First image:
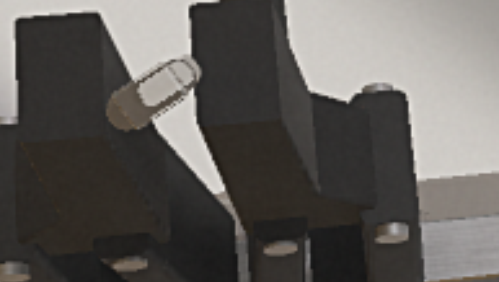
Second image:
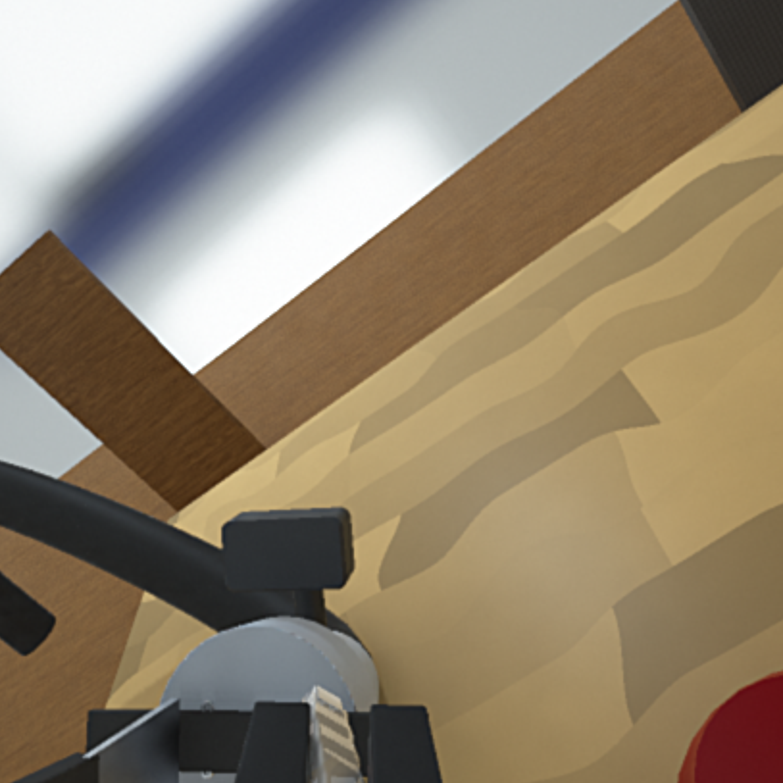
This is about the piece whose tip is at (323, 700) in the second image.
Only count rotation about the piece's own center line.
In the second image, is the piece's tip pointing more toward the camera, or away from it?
away

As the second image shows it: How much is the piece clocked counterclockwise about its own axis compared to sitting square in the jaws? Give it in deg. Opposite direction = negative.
-29

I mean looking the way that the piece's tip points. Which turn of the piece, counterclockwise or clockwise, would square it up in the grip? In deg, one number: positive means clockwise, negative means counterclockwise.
-29
